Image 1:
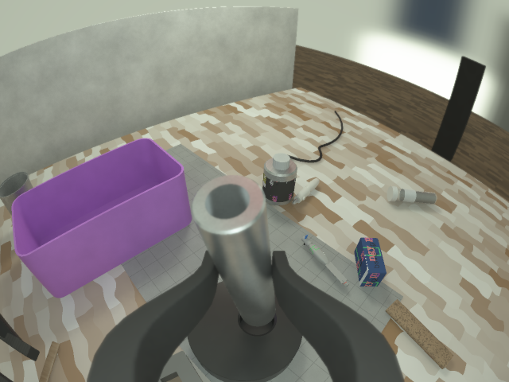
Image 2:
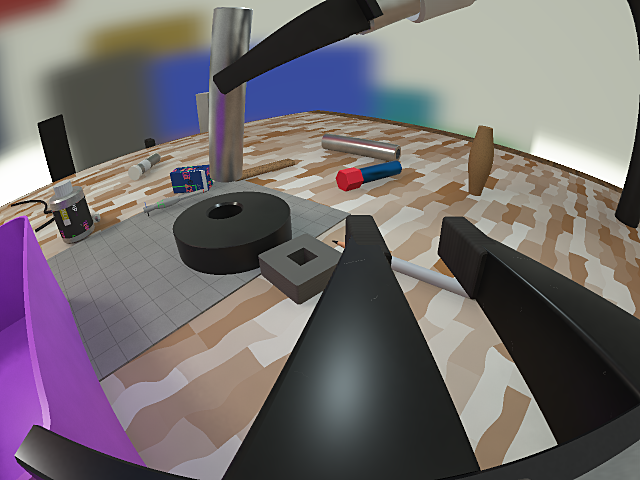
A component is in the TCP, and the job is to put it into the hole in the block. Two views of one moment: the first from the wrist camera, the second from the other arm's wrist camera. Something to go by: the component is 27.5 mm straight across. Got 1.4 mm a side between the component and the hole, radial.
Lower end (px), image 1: (257, 309)
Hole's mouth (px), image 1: (257, 318)
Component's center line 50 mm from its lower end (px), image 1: (251, 286)
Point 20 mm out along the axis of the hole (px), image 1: (258, 309)
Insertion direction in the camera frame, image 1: [-0.03, 0.77, 0.64]
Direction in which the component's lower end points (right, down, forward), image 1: [0.09, 0.66, 0.74]
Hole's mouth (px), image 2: (224, 210)
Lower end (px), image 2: (226, 174)
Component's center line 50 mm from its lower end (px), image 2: (226, 116)
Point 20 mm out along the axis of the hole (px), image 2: (221, 188)
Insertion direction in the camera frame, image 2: [0.02, 0.85, 0.52]
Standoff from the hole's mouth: 32.3 mm
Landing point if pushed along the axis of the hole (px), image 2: (231, 209)
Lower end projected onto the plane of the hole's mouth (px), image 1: (256, 324)

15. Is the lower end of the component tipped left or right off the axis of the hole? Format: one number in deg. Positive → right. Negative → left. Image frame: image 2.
-6.6

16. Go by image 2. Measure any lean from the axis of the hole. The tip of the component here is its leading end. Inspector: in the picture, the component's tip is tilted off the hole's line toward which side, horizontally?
Left

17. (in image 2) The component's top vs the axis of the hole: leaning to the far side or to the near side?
Near side

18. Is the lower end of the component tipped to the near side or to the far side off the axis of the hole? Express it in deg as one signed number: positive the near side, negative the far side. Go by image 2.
-8.6
